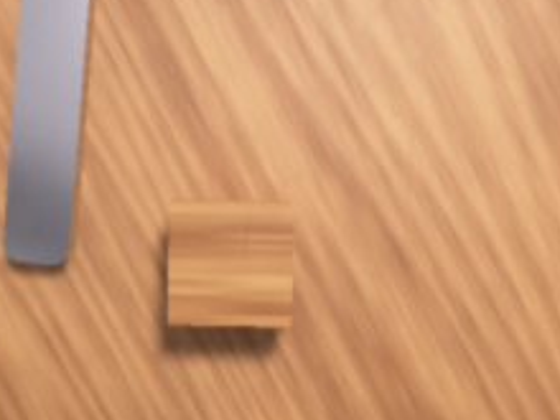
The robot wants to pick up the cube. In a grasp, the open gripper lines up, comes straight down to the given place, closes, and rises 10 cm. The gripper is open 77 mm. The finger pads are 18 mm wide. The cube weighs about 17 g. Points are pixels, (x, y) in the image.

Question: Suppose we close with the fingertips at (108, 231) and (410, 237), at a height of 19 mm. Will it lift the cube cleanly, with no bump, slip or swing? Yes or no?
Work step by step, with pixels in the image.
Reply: Way in: clear.
The fingers overlap it by 12 mm from their tips.
Width at the pads: 29 mm
Once gripped, the pads press on it head-on.
Weight: about 17 g
Center of mass: (232, 260), 9 mm horizontally from the middle of where it's gripped
The pads can hold that.
Answer: Yes
